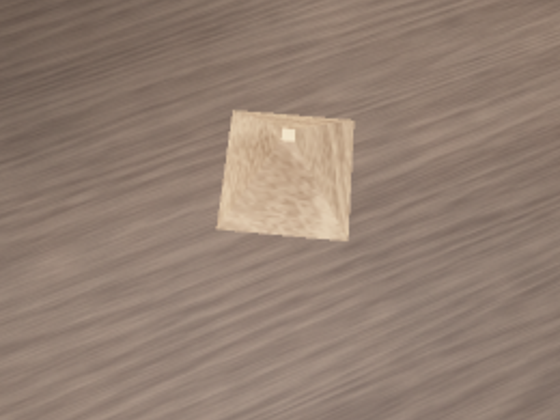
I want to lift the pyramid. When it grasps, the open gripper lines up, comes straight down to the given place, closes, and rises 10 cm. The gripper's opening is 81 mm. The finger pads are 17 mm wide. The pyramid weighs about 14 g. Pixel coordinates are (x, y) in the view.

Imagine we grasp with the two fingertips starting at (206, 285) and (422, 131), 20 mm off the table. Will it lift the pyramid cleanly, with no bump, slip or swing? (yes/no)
no
